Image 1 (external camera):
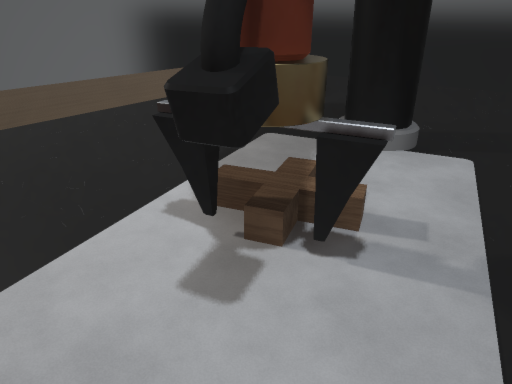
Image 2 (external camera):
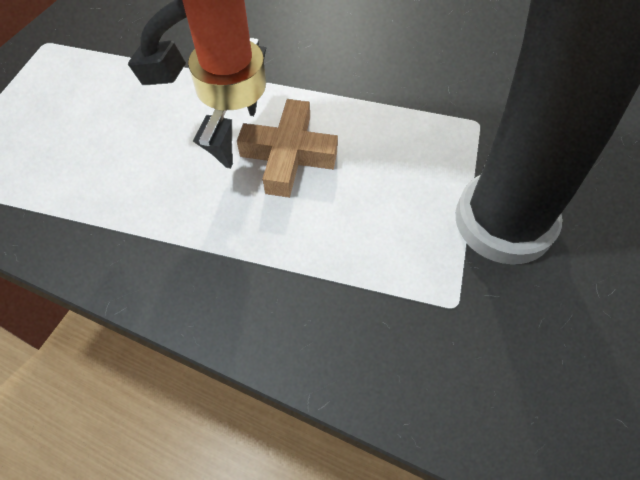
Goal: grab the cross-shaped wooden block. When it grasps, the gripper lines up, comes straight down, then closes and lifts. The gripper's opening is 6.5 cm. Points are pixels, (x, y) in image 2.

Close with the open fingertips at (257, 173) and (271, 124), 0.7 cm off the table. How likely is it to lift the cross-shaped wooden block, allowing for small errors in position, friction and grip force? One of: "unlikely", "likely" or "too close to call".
likely
